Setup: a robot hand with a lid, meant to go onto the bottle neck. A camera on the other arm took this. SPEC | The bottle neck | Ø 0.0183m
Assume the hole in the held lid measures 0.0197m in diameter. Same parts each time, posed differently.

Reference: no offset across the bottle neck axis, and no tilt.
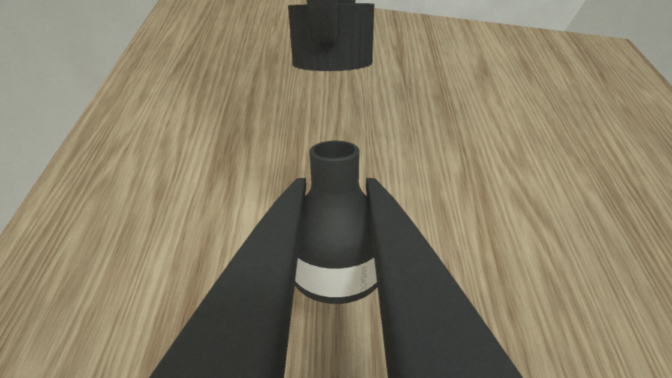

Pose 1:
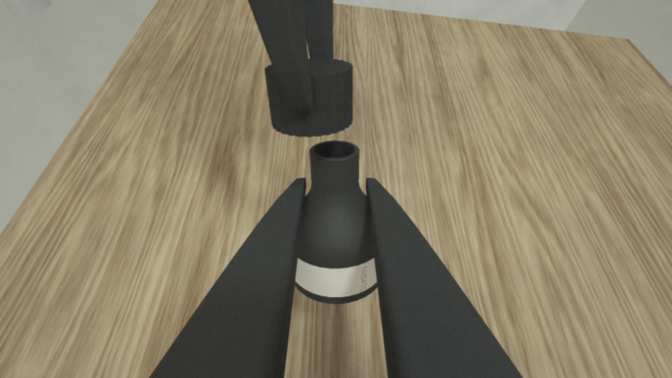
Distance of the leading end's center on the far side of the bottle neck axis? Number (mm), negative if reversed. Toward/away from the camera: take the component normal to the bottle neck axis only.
-10.2

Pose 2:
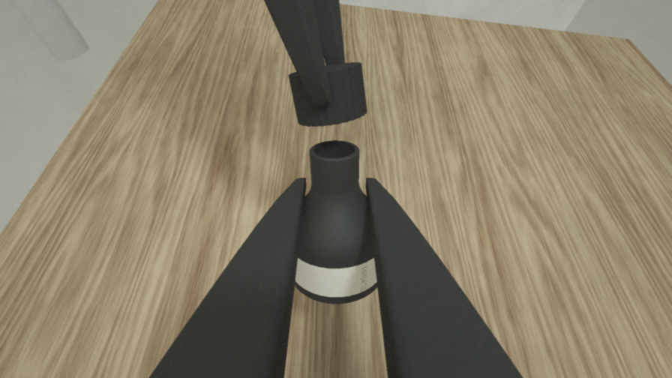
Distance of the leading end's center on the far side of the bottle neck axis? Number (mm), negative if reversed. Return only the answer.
6.2

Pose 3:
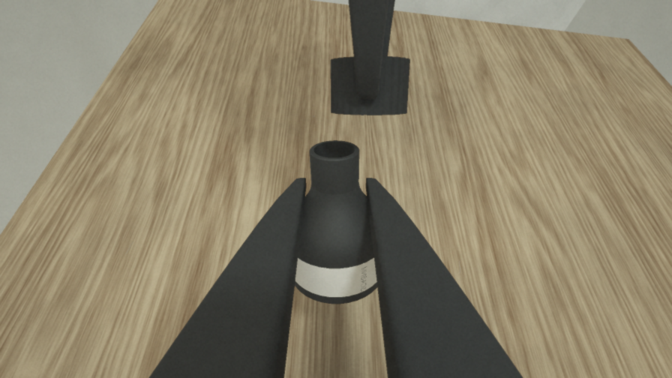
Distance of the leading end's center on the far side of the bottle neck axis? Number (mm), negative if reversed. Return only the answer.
-1.8

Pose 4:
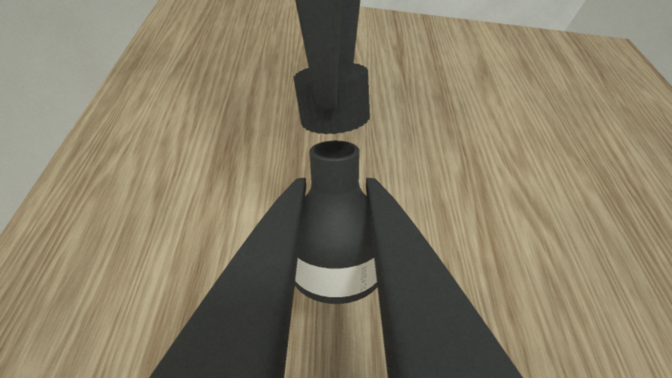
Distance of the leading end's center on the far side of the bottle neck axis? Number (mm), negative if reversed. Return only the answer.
6.9

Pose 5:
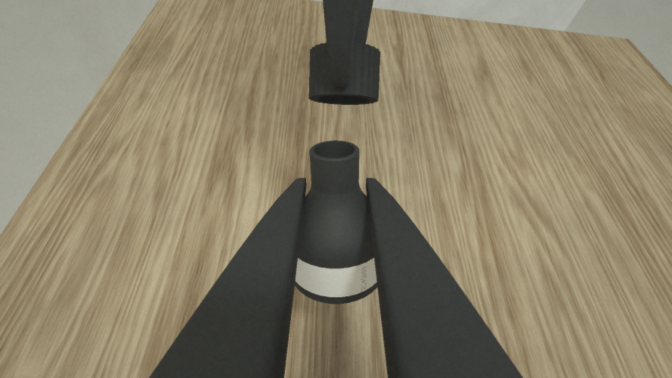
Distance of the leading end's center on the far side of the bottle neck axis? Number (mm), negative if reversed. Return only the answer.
9.7

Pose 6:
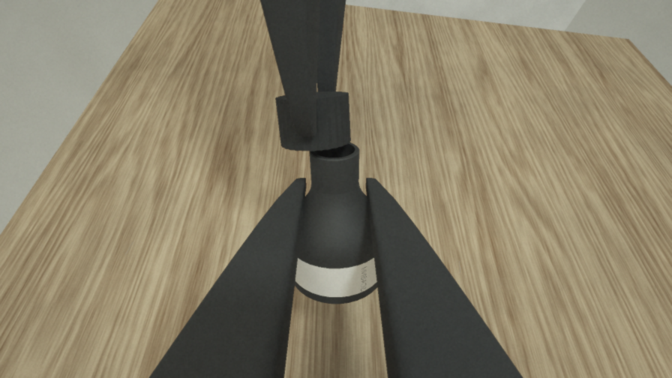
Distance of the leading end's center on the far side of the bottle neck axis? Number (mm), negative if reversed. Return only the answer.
2.0

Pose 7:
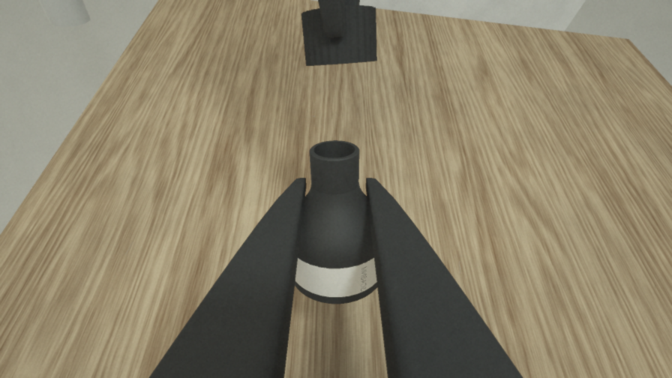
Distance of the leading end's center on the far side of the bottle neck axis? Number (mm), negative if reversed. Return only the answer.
13.7
